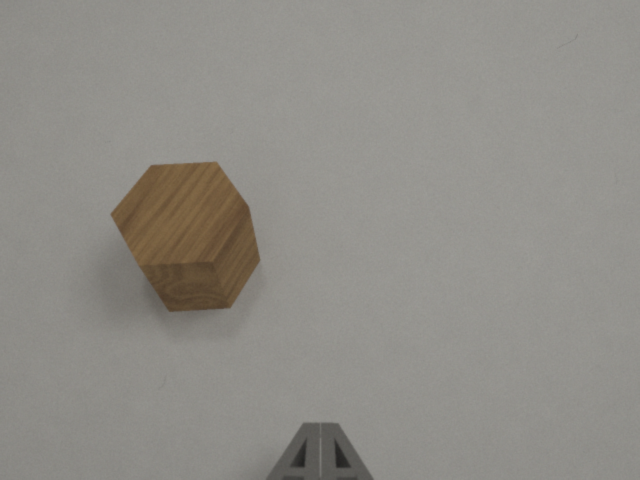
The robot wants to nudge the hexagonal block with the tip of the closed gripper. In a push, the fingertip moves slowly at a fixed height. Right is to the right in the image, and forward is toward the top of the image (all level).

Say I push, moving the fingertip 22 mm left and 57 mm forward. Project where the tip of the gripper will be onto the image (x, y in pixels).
(245, 231)

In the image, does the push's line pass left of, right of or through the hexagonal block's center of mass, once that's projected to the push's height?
Right of it

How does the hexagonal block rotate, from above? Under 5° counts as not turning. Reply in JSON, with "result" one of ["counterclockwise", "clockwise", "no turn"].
{"result": "counterclockwise"}

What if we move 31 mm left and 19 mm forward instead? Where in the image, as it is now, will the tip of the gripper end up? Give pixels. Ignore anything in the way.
(200, 354)

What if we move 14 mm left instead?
(264, 432)

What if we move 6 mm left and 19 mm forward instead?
(296, 357)
